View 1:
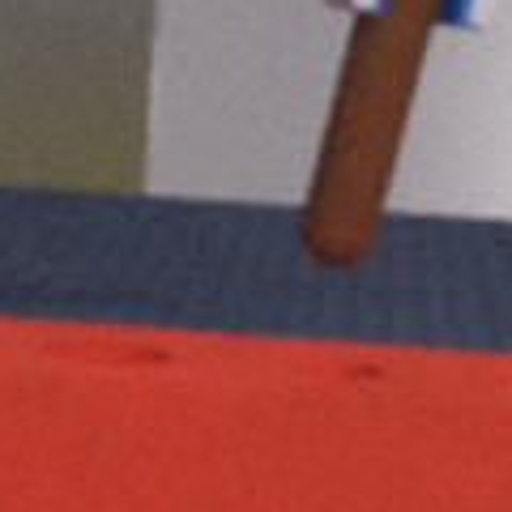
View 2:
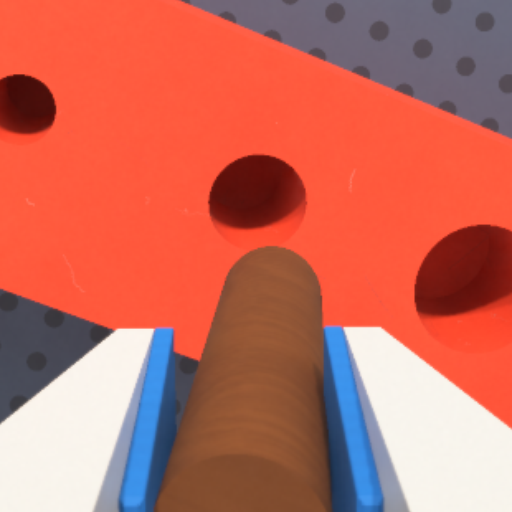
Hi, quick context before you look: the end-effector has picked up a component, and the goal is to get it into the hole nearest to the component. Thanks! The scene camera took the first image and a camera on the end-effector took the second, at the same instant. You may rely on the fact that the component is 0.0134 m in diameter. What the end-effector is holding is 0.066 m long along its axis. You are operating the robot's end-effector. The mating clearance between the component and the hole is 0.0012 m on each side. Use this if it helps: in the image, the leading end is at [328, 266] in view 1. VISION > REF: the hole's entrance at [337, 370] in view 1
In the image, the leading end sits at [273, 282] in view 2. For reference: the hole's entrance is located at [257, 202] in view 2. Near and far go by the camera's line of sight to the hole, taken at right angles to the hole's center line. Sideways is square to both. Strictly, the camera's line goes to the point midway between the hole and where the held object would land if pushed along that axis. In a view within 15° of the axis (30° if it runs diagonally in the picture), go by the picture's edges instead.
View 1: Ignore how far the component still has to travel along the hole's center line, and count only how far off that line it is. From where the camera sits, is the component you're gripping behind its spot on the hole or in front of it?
Behind

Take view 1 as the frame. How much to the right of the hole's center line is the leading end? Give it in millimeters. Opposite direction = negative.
-2.8

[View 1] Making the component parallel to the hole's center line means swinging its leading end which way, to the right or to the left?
right
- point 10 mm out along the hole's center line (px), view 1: [341, 312]
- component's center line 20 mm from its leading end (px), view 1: [358, 154]
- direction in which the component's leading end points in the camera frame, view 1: [-0.24, 0.95, 0.22]
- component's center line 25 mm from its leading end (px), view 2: [265, 343]
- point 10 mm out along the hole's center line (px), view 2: [265, 220]
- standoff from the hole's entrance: 17.0 mm
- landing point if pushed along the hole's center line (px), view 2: [259, 245]
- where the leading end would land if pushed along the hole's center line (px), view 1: [321, 362]
